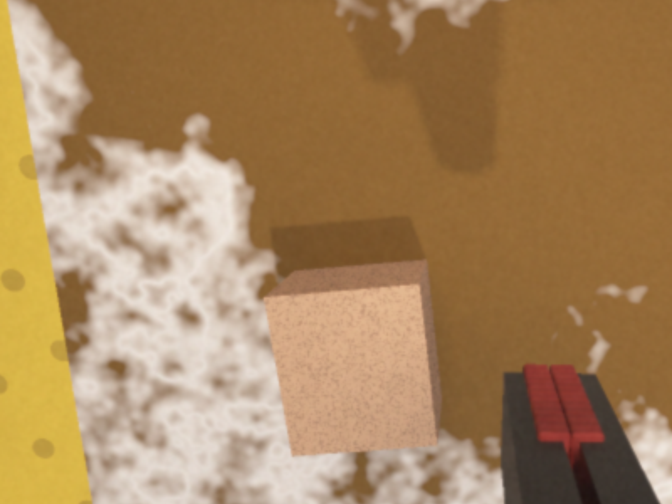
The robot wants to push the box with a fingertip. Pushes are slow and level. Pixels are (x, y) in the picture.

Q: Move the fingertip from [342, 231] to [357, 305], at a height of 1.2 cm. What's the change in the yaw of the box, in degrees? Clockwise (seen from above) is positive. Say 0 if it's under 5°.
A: 0
